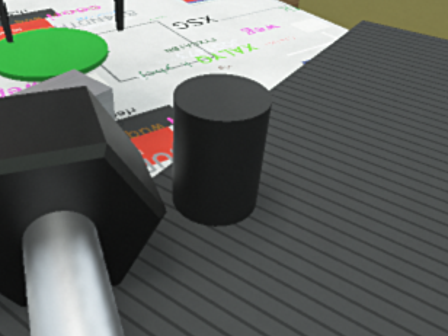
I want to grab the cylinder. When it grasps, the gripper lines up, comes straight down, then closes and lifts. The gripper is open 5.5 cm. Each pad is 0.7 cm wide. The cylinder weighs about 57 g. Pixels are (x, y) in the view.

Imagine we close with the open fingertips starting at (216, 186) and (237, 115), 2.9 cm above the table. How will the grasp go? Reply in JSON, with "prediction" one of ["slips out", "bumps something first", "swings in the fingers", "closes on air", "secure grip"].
{"prediction": "secure grip"}
